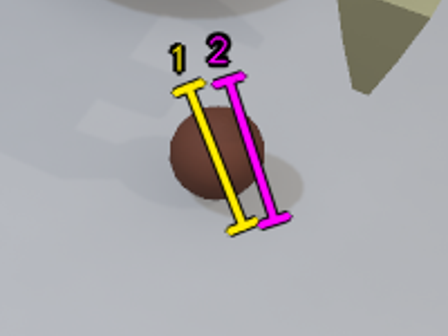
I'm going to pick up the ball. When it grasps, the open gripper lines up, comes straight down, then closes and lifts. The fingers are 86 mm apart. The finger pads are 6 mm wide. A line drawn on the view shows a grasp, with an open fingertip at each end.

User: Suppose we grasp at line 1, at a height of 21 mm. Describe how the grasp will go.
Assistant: It's held firmly, and lifts cleanly.
